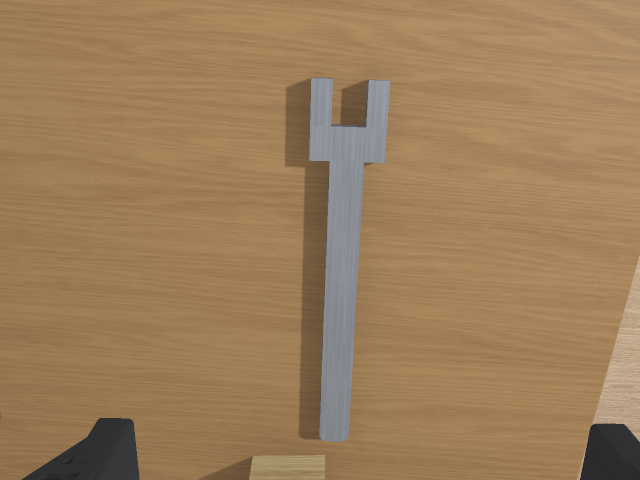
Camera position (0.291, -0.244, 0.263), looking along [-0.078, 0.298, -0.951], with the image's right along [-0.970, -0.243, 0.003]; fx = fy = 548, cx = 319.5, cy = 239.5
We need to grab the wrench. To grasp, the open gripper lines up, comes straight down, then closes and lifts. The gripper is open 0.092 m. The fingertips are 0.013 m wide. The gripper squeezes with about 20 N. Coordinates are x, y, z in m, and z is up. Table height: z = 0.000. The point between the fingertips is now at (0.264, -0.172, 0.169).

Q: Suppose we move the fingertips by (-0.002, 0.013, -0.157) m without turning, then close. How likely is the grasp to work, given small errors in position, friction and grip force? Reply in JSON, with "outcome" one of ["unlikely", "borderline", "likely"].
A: {"outcome": "unlikely"}

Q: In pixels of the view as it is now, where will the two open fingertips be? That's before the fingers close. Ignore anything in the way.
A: (238, 255) and (428, 257)

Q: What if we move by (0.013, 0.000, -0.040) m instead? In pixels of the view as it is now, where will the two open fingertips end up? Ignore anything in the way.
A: (136, 341) and (472, 346)

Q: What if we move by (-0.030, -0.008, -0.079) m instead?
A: (301, 293) and (568, 296)

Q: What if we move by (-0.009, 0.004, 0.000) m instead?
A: (177, 475) and (615, 479)
